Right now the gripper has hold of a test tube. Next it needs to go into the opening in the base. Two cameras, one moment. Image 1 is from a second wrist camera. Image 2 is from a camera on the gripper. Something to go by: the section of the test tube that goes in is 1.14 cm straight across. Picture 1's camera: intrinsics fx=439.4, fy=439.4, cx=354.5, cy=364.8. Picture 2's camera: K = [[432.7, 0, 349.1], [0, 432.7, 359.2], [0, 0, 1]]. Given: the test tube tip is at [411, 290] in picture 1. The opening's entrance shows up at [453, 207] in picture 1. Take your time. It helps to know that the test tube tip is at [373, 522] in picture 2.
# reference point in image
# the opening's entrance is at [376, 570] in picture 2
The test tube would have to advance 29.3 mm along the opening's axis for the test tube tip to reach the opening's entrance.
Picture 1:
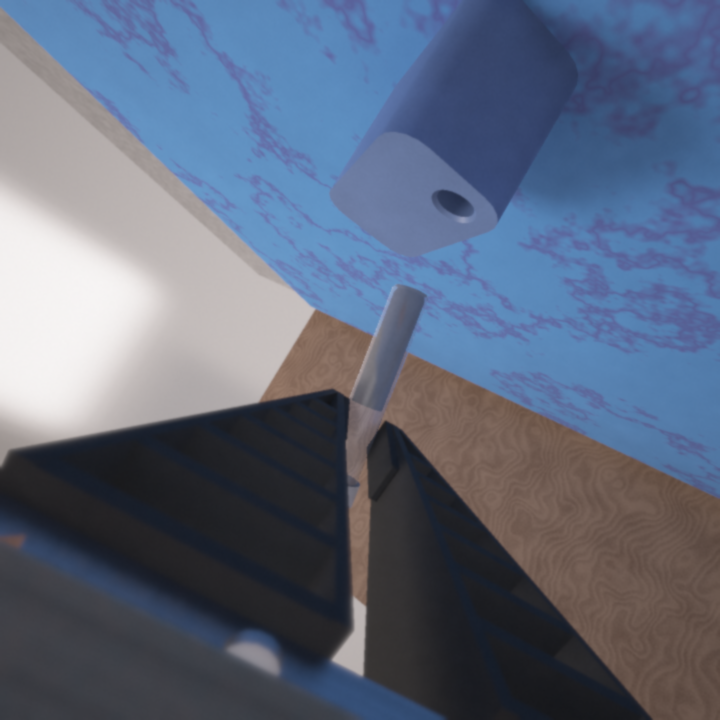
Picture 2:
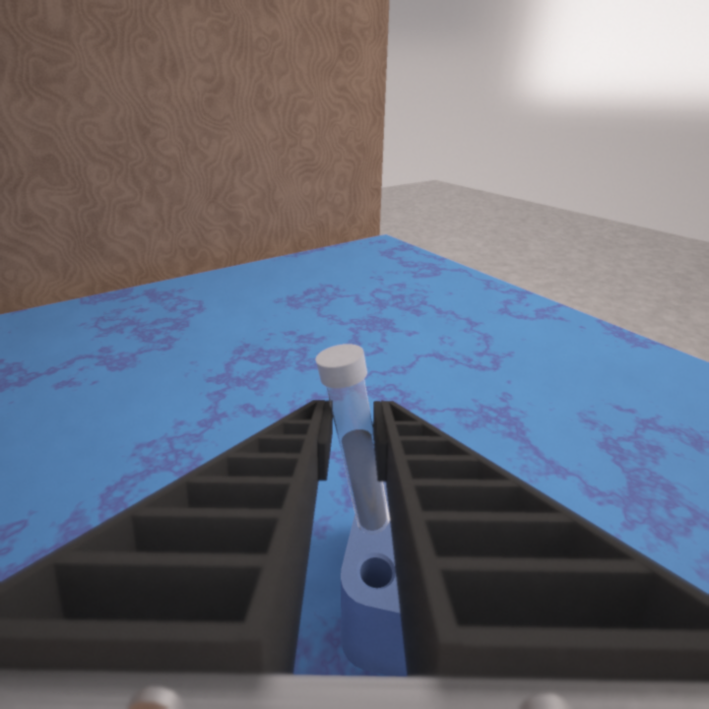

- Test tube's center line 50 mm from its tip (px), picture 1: [351, 445]
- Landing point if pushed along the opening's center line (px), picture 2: [370, 570]

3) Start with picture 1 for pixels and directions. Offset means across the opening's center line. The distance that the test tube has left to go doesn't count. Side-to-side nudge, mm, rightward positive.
-2.0 mm

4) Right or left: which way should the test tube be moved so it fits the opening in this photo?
left
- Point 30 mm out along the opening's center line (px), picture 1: [404, 289]
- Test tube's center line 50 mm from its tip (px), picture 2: [349, 404]

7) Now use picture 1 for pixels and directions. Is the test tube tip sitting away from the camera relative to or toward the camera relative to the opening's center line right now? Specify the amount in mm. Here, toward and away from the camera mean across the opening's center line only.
Away, 0.3 mm

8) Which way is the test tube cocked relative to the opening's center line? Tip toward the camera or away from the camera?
Toward
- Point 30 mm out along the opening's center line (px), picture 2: [379, 520]
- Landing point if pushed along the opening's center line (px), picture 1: [458, 210]
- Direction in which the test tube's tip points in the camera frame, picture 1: [0.36, -0.93, -0.01]

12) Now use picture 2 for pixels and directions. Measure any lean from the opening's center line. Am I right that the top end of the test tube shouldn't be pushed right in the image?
No

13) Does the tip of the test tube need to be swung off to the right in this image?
No.
